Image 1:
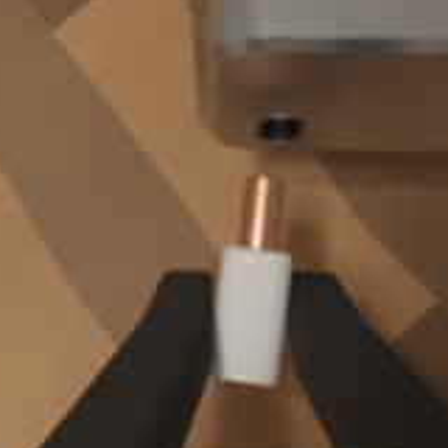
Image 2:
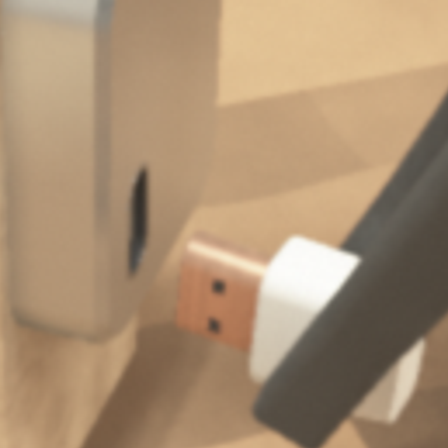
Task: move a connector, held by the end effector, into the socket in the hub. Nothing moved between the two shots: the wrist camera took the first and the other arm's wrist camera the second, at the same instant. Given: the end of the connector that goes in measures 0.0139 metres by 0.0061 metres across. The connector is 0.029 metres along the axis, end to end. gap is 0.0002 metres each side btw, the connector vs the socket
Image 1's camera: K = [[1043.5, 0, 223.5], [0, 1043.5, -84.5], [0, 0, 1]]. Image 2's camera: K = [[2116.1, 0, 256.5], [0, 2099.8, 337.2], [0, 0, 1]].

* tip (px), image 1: (264, 182)
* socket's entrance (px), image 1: (280, 129)
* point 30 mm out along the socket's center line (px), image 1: (283, 330)
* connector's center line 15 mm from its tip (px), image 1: (253, 279)
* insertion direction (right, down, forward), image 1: [0.01, -0.90, 0.43]
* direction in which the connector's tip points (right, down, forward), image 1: [0.13, -0.92, 0.38]
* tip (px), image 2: (187, 278)
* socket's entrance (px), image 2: (138, 221)
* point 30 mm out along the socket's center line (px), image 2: (375, 273)
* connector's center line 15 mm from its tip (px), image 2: (299, 318)
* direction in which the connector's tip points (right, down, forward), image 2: [-0.91, -0.33, 0.25]
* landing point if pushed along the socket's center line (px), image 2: (131, 266)
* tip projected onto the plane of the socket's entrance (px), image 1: (264, 137)

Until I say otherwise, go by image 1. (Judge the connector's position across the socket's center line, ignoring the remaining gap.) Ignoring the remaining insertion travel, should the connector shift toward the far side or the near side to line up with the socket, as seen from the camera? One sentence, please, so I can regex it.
It should shift toward the near side.

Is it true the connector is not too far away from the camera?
No

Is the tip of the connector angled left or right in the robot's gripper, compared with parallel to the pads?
right

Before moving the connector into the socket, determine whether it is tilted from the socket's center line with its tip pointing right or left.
right

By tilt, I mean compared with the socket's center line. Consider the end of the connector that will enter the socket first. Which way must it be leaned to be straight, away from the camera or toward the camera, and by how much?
Away from the camera, 3°

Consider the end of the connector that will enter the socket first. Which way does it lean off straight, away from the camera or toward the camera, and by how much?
Toward the camera, 3°
